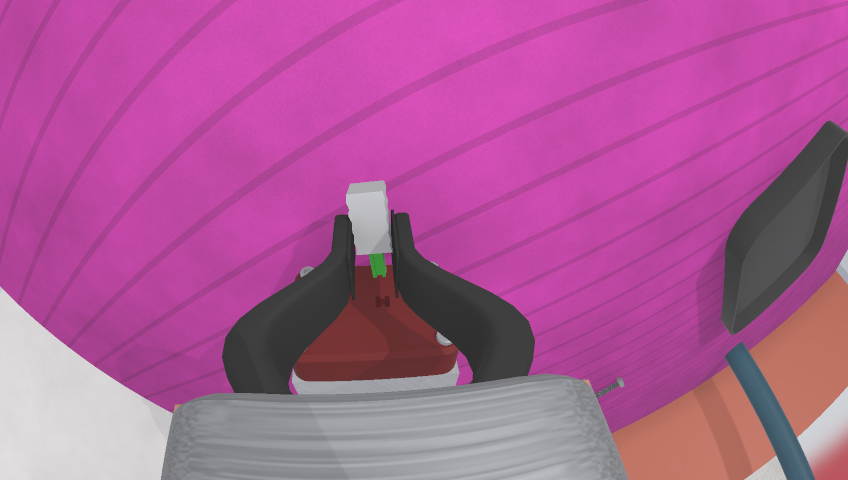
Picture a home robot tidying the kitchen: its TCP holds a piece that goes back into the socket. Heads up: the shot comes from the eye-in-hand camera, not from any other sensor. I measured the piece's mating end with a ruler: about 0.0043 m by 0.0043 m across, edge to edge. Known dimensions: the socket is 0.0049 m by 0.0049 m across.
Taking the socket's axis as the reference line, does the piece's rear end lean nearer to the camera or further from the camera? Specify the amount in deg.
further, 8 degrees
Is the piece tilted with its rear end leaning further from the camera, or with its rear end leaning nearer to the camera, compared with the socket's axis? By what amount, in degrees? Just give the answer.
further, 8 degrees
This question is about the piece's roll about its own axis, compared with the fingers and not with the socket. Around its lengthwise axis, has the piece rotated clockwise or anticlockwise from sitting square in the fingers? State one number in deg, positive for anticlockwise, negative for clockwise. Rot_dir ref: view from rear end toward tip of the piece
-6
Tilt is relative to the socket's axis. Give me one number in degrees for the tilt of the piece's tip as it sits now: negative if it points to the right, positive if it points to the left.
-7°
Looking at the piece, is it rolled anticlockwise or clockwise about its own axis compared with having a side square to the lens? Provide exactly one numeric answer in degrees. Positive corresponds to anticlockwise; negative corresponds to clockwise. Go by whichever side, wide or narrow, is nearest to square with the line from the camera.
-9
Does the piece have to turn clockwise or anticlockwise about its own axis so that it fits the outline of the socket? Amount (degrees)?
anticlockwise, 5 degrees
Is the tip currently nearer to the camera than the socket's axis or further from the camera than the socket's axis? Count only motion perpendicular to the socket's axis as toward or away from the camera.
further
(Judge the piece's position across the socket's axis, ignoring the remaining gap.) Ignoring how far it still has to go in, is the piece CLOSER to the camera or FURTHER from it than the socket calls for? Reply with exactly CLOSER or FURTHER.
FURTHER
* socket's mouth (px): (382, 301)
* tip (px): (380, 273)
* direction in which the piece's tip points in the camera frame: [0.07, 0.84, 0.53]
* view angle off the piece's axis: 53 degrees
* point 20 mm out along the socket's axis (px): (381, 259)
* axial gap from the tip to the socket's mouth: 0.93 cm
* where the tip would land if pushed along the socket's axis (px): (380, 291)
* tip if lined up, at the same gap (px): (382, 283)
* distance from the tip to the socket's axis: 0.47 cm
